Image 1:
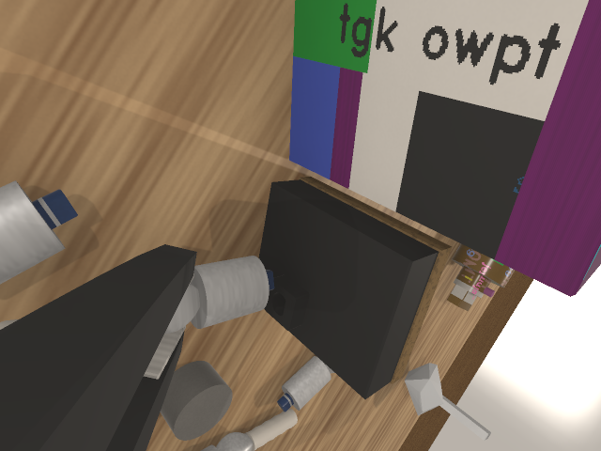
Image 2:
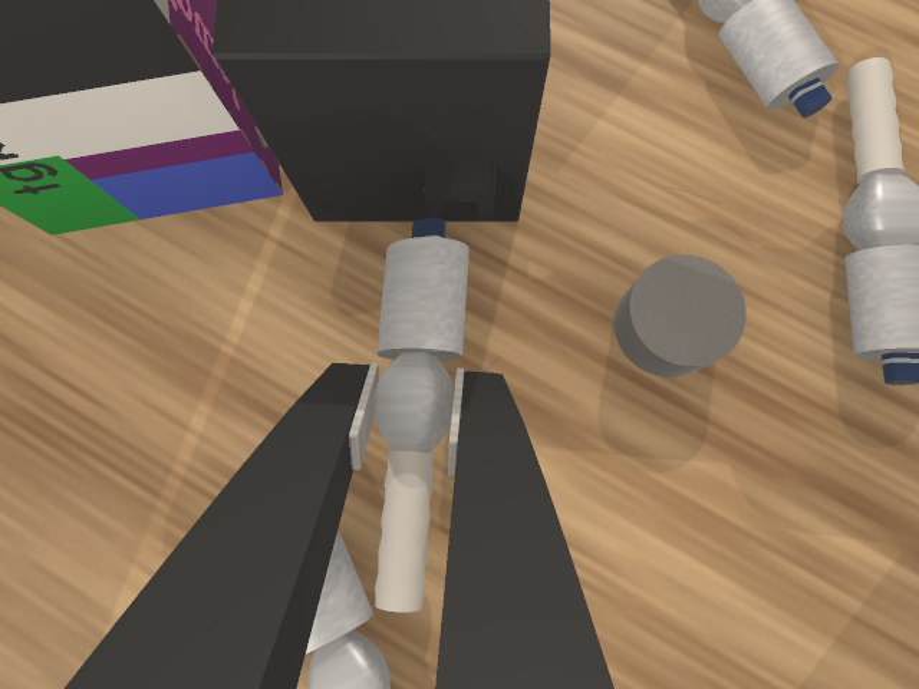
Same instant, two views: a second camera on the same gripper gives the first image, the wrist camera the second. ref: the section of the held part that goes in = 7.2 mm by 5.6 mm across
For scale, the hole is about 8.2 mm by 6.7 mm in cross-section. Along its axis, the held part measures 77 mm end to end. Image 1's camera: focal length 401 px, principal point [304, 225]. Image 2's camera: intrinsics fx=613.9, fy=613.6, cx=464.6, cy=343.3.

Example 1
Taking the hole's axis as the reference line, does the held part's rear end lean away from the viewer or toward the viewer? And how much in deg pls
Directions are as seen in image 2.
0°
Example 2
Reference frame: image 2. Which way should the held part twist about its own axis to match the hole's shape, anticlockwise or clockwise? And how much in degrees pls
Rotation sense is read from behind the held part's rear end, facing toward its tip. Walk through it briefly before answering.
Across its tip, its midline runs from [415, 224] to [444, 220]
Matched to the hole, that would run from [413, 221] to [446, 223]
So it's rolled about 28° anticlockwise
So: 28° clockwise
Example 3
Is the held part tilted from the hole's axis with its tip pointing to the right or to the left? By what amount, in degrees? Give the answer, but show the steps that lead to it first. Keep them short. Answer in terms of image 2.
Tip at [429, 222]
50 mm back along its center line: [410, 460]
If it were straight, that would be at [425, 461]
The difference has a component of 14.8 px to the left
At about 5.11 px/mm, that's 14.8 / 5.11 = 2.9 mm
Its rear end leans asin(2.9 / 50) = 3° that way, so its tip points to the right
So: 3° right
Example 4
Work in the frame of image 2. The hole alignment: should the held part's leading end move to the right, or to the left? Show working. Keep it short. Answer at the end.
Tip at [429, 222], hole at [460, 207]
Gap along the axis ≈ 0.6 mm
Pushed straight in, it lands at [429, 219]
Its miss has a component of 30.1 px to the left
Scale that way ≈ 4.8 px/mm
Offset = 30.1 / 4.8 = 6.3 mm
So: right
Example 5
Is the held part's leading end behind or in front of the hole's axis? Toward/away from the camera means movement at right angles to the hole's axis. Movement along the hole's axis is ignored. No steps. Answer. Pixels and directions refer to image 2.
behind
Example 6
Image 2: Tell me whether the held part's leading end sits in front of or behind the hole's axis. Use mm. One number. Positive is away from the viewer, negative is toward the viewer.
6.5
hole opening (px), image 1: [279, 304]
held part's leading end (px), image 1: [270, 279]
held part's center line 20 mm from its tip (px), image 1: [220, 291]
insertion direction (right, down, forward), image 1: [0.72, -0.14, 0.68]
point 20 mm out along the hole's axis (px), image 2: [459, 302]
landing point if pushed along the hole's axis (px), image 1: [271, 279]
